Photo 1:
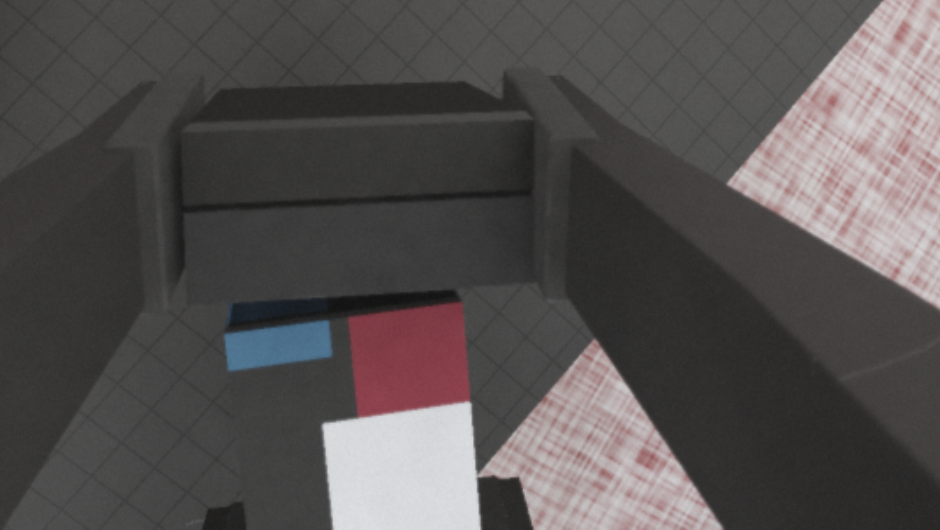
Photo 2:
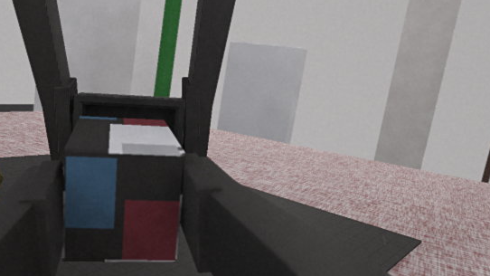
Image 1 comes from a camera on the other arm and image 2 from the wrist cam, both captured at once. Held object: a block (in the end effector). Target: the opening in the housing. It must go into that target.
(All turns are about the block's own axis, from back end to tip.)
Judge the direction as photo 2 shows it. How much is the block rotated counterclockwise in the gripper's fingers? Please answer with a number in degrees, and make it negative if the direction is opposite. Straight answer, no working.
-5.4
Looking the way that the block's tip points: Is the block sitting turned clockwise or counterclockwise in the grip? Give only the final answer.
clockwise
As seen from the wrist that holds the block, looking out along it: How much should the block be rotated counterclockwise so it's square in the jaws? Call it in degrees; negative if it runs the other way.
5.4
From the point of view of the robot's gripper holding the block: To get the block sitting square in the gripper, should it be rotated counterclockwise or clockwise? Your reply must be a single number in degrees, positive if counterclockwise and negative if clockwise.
5.4
